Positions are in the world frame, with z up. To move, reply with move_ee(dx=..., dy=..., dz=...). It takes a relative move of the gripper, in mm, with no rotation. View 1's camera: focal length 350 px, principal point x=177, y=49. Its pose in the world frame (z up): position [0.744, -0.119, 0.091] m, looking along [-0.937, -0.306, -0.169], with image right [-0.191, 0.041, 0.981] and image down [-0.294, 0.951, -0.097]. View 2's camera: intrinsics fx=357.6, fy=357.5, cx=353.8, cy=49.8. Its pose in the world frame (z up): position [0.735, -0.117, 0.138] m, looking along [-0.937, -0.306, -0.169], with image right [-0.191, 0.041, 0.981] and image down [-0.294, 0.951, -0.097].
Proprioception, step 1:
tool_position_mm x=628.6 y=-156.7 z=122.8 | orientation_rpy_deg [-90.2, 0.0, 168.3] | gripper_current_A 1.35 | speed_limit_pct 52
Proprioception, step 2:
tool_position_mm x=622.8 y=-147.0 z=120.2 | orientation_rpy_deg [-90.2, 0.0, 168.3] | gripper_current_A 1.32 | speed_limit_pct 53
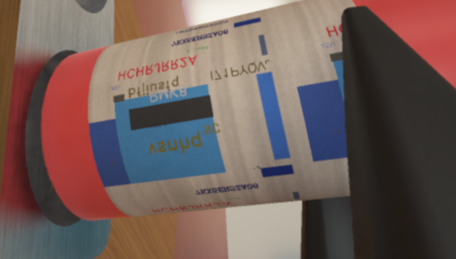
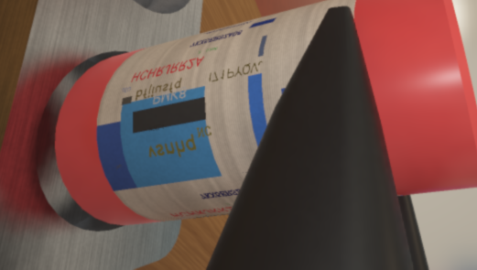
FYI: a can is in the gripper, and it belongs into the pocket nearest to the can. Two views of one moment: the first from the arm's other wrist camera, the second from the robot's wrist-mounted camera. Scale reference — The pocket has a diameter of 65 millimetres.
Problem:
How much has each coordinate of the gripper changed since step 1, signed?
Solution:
x=-5.8 y=9.7 z=-2.6

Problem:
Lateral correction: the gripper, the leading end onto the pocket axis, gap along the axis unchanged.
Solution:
move_ee(dx=0.3, dy=-0.1, dz=0.0)

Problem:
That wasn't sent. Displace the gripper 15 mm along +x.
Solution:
move_ee(dx=15.0, dy=0.0, dz=0.0)
